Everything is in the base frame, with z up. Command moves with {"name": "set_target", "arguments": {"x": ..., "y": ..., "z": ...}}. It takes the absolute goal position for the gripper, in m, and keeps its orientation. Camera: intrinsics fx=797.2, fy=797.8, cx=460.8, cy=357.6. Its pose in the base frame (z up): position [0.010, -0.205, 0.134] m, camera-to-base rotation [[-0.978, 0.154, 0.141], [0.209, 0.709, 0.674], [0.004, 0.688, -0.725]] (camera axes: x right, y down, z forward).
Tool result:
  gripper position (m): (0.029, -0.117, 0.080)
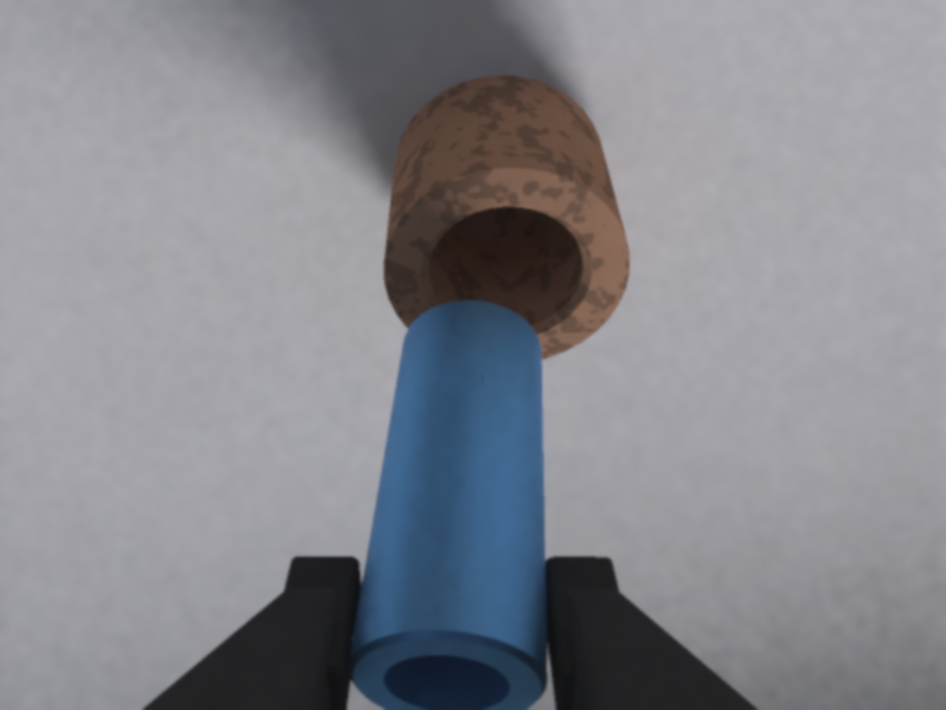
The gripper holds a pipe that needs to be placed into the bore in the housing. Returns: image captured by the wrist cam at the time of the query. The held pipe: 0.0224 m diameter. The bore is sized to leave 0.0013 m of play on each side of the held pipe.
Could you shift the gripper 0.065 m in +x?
{"name": "set_target", "arguments": {"x": 0.094, "y": -0.117, "z": 0.080}}
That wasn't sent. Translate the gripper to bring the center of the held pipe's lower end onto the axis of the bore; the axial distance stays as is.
{"name": "set_target", "arguments": {"x": 0.022, "y": -0.124, "z": 0.080}}
